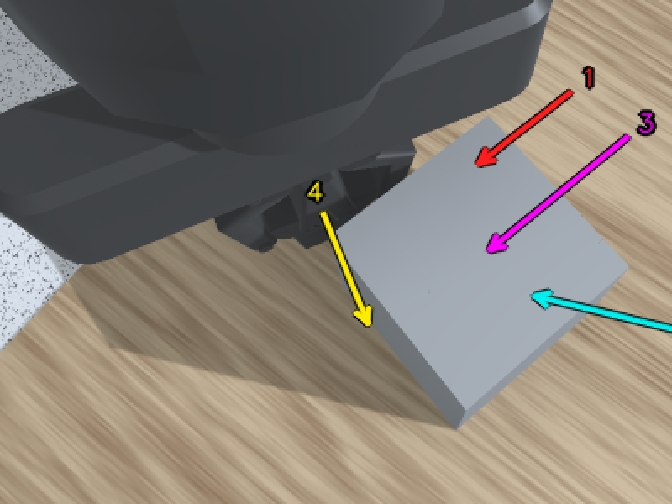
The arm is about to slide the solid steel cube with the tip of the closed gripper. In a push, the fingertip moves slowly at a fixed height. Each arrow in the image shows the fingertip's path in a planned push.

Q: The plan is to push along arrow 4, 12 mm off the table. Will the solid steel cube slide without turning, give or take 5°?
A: No

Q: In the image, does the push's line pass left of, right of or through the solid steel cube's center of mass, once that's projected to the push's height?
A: Left of it

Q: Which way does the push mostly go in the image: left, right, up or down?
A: down
